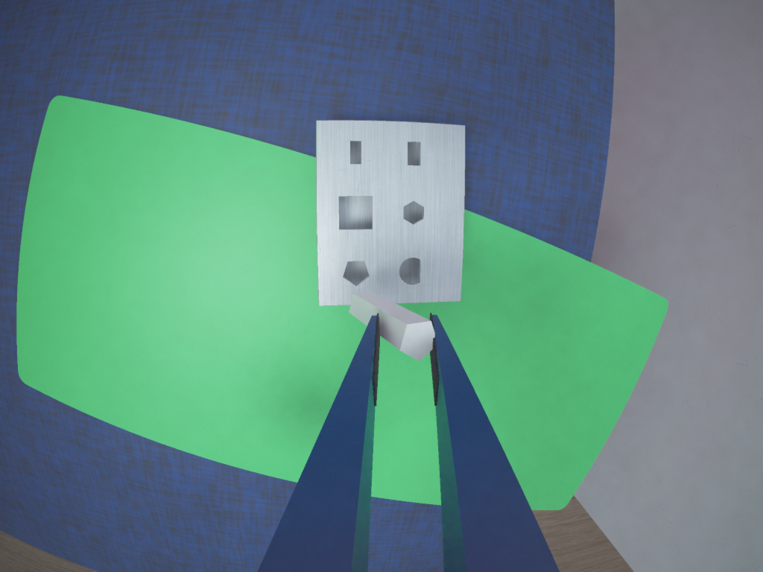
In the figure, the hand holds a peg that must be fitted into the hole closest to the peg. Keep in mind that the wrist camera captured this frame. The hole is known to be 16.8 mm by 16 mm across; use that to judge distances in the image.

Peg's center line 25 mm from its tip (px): [380, 316]
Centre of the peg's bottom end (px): [363, 305]
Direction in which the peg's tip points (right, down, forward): [-0.36, -0.15, 0.92]
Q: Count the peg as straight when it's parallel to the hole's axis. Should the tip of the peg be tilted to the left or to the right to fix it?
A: The tip should be tilted to the right.
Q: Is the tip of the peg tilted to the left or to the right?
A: The tip is tilted to the left.
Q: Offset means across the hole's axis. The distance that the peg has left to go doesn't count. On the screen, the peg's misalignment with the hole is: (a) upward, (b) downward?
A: (b) downward
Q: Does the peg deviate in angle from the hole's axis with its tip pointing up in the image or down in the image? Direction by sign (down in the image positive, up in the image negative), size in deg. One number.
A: +3
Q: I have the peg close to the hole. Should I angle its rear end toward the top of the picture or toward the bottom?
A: Bottom
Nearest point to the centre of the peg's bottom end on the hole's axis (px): [361, 286]
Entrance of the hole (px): [356, 272]
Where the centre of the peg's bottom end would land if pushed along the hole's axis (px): [357, 288]
